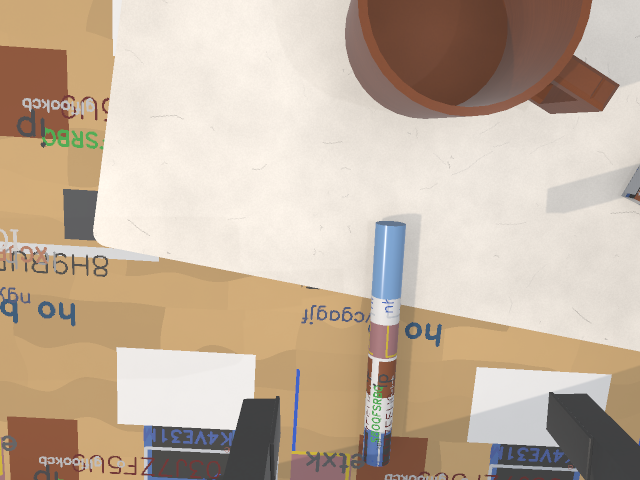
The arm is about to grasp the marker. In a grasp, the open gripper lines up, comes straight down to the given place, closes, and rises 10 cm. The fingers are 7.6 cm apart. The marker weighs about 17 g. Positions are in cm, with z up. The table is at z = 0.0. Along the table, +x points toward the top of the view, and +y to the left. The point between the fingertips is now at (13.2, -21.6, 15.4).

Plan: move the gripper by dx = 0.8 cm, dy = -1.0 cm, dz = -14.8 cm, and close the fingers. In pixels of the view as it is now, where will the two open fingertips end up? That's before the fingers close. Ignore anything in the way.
(315, 259) and (455, 258)

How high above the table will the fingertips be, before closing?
0.6 cm

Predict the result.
It's held firmly, and lifts cleanly.

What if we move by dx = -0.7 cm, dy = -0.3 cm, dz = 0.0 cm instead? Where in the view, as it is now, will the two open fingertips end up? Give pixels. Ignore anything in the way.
(292, 436) and (557, 431)

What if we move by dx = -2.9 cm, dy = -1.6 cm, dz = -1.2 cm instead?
(333, 478) and (572, 474)

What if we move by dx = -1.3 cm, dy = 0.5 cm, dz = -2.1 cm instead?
(269, 419) and (503, 415)

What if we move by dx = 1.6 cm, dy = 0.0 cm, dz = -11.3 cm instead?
(294, 263) and (452, 260)

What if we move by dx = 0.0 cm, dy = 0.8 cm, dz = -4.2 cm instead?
(265, 354) and (477, 351)

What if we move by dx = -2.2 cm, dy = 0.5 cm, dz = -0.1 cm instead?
(265, 479) and (523, 475)

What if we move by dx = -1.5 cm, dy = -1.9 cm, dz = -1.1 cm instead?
(345, 439) and (590, 435)
